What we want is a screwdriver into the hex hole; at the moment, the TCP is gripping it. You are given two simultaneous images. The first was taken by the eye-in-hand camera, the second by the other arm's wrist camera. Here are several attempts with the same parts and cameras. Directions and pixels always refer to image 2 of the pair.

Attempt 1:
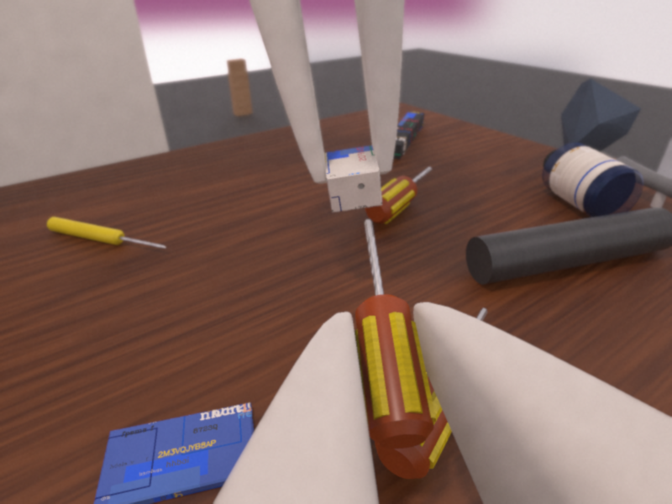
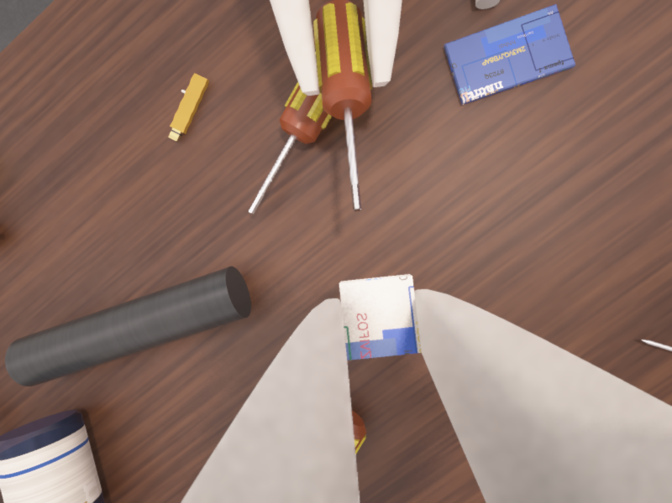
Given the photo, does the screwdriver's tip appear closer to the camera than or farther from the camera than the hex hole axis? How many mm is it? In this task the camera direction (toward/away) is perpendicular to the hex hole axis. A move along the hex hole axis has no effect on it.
farther, 3 mm
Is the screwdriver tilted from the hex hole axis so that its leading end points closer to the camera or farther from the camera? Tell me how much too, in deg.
closer, 11°
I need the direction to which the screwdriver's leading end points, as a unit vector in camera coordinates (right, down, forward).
[0.08, 0.96, -0.28]

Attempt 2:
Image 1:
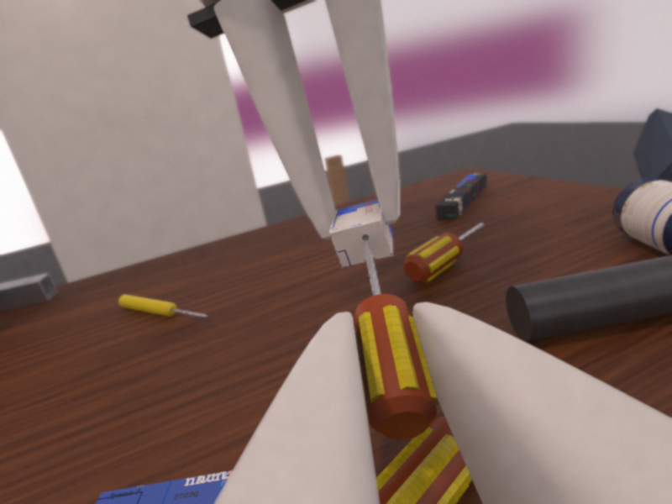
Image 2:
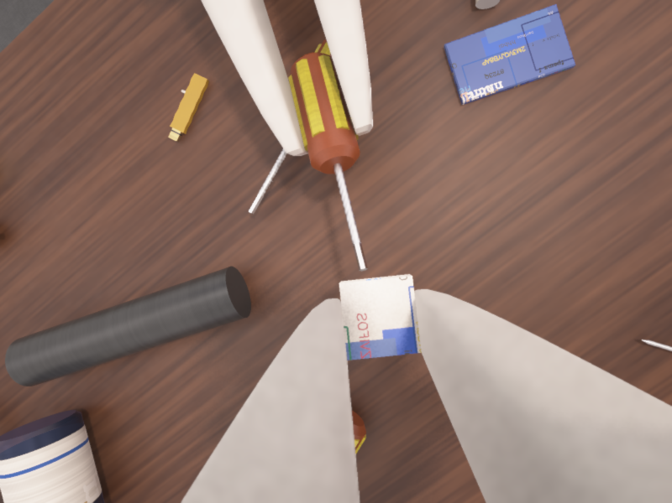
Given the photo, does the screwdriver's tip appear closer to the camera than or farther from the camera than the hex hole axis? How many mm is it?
farther, 2 mm
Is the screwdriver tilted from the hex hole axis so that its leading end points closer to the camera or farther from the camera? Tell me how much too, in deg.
closer, 10°
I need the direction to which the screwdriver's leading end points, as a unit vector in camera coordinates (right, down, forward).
[0.22, 0.94, -0.27]

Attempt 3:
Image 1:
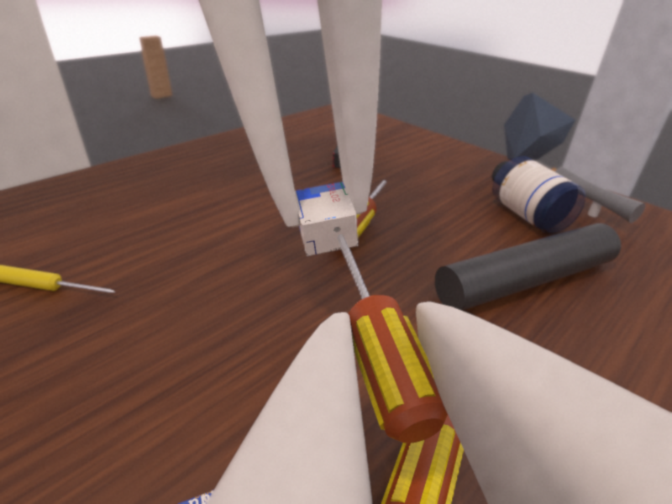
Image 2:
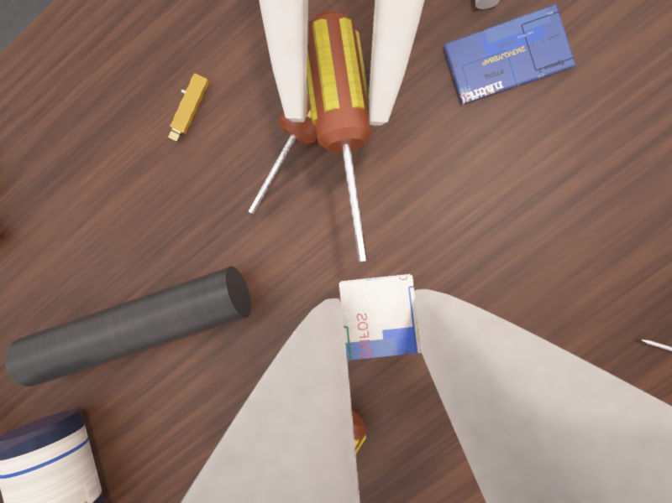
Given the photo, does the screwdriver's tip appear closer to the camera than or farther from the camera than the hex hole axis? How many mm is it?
closer, 1 mm
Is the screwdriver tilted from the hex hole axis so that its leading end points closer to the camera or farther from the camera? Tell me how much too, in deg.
0°
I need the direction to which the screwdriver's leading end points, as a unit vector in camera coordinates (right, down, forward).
[0.14, 0.99, -0.10]

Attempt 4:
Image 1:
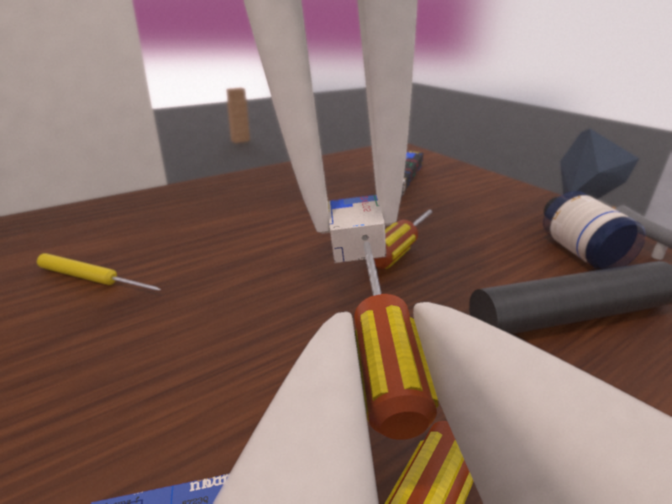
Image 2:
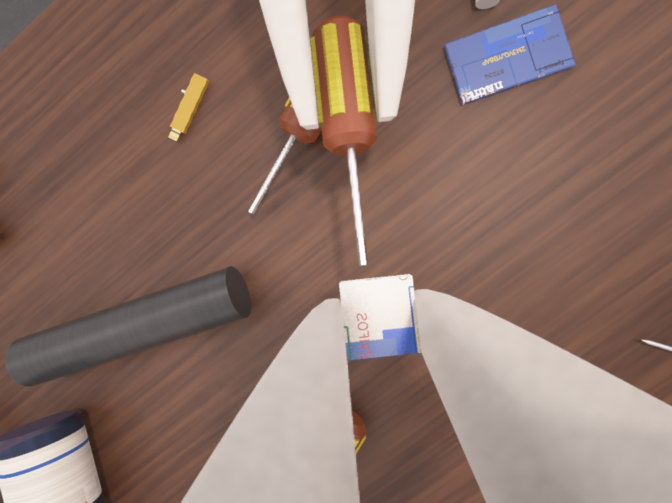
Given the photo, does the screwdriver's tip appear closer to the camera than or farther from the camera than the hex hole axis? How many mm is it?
0 mm
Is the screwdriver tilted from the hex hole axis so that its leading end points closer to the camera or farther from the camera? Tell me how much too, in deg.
0°
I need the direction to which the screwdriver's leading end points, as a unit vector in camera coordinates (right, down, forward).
[0.10, 0.99, -0.10]

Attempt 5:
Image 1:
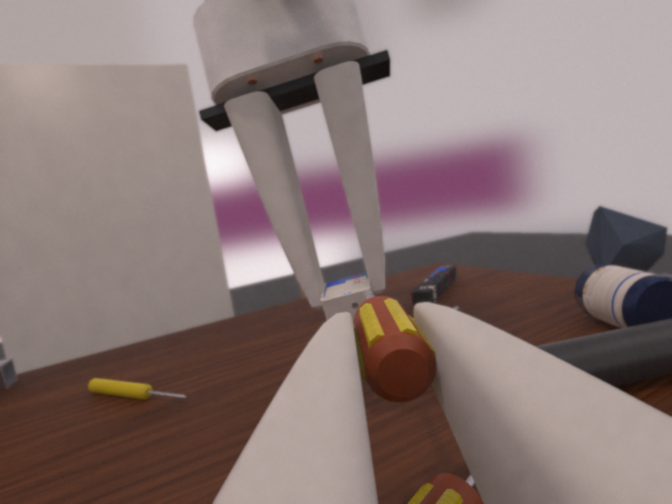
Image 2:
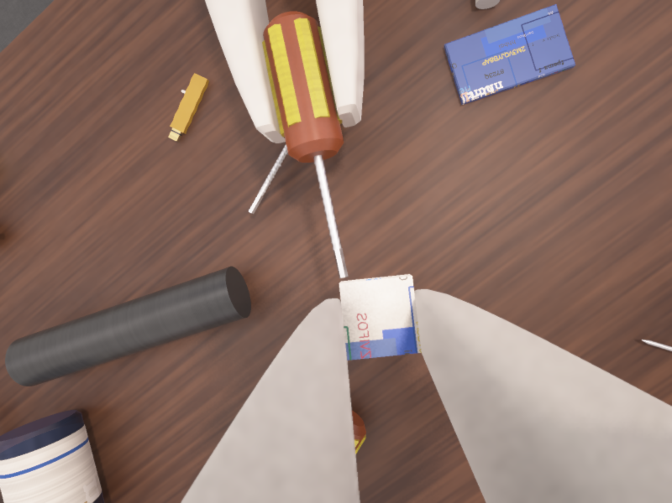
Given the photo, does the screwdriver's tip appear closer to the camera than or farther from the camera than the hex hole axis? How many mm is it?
closer, 6 mm
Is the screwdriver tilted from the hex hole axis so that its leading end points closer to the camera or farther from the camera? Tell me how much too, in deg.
farther, 4°
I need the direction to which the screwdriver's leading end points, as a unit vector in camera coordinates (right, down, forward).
[0.21, 0.98, -0.03]
